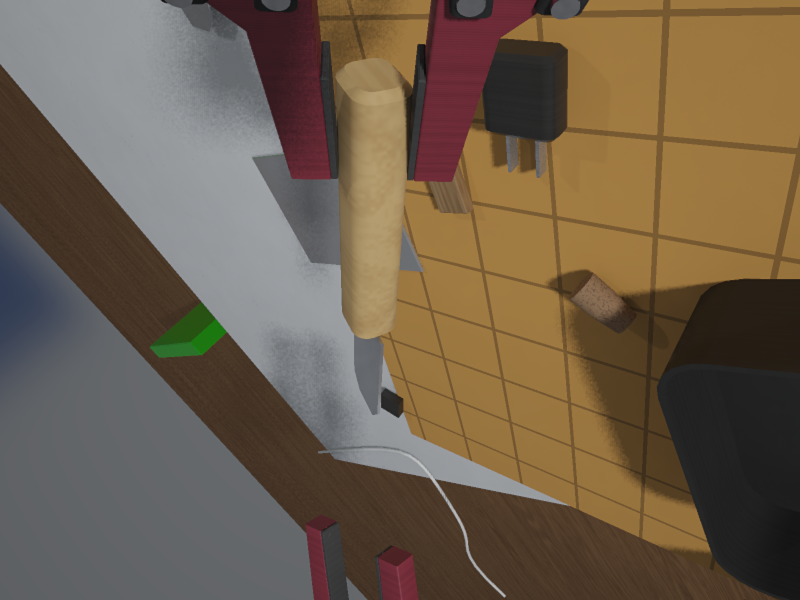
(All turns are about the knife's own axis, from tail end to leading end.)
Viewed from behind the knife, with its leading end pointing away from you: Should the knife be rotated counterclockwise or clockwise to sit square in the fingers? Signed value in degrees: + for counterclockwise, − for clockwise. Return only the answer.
-24
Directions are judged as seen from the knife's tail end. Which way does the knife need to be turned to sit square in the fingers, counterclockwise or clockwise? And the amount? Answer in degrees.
Clockwise, 24°
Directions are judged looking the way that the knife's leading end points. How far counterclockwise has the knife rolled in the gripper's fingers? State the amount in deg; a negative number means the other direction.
24
